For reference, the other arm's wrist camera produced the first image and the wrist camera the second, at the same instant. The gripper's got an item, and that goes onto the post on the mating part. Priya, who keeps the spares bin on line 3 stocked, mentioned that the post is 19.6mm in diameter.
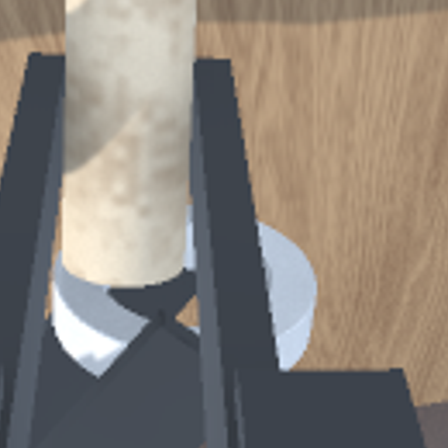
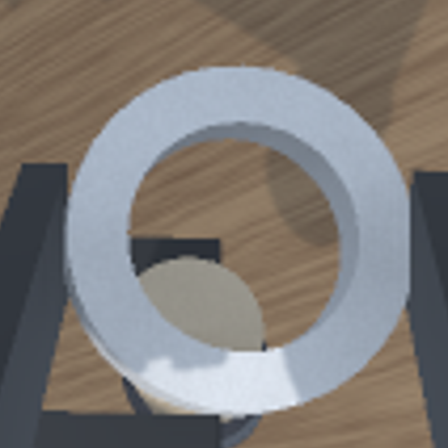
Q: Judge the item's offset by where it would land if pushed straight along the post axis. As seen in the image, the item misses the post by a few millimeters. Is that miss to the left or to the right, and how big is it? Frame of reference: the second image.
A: To the right, 6 mm

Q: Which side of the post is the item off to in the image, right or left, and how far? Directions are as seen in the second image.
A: Right, 6 mm

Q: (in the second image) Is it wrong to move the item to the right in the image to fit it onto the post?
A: Yes

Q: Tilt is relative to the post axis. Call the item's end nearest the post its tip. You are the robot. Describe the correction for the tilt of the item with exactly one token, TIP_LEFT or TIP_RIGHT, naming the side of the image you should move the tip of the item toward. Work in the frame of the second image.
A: TIP_RIGHT

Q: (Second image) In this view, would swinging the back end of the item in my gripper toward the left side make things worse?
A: No

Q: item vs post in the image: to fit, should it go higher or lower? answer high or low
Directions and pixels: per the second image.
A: low

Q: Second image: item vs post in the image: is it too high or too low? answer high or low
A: high
